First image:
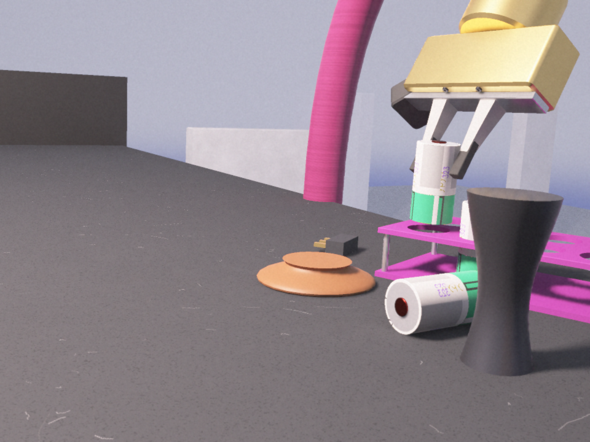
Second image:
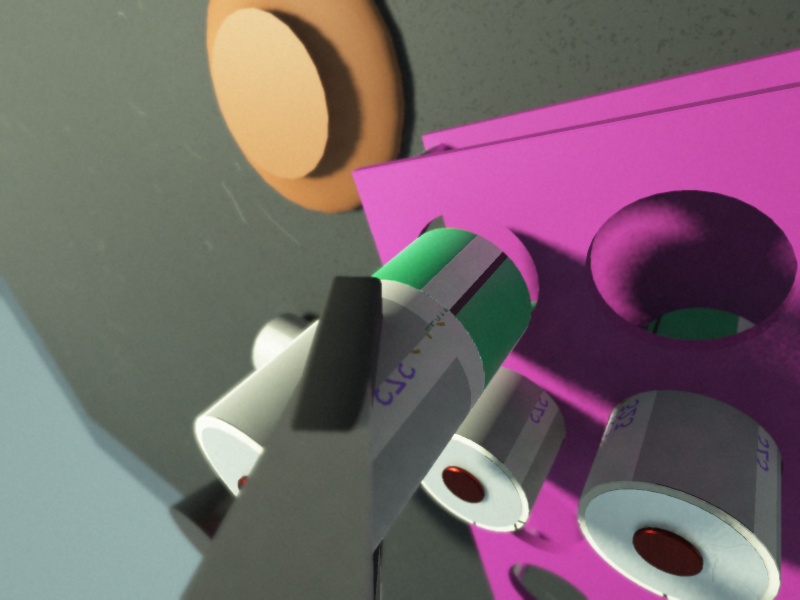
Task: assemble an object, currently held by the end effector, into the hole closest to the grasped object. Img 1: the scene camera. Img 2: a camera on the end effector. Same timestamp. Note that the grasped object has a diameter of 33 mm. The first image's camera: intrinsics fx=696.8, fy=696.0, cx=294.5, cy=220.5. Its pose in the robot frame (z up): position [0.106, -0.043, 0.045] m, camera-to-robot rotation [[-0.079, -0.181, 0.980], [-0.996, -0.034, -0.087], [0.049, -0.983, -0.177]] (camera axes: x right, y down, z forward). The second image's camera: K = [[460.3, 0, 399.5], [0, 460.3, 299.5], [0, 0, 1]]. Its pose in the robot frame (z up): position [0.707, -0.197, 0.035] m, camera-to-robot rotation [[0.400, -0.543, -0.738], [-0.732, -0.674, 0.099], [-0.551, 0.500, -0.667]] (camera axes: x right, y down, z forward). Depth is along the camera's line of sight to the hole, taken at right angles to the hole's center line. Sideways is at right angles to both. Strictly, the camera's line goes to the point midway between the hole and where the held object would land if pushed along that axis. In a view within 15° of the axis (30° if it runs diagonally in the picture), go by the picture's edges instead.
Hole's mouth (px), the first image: (428, 228)
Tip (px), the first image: (430, 220)
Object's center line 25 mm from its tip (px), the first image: (434, 188)
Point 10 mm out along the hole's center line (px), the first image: (429, 216)
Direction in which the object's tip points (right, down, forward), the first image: [-0.06, 0.97, 0.22]
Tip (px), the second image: (464, 291)
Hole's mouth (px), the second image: (471, 276)
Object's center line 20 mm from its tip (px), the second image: (417, 341)
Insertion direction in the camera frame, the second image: [0.55, -0.50, 0.67]
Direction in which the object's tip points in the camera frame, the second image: [0.57, -0.53, 0.63]
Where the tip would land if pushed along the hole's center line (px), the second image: (476, 277)
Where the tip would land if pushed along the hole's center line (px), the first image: (430, 228)
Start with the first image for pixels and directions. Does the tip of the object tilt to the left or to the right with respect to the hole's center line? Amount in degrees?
1° left
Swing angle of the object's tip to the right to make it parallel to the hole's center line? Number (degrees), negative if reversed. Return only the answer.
1
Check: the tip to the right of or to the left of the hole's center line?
Right
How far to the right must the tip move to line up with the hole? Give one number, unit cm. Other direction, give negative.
-0.10
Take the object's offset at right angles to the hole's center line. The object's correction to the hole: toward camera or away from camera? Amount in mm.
Toward camera, 1.0 mm.
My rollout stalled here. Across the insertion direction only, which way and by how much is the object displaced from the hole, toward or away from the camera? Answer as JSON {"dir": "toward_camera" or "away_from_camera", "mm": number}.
{"dir": "away_from_camera", "mm": 1.0}
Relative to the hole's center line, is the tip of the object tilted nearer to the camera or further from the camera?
Further
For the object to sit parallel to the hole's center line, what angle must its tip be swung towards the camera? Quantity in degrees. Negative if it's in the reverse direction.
3
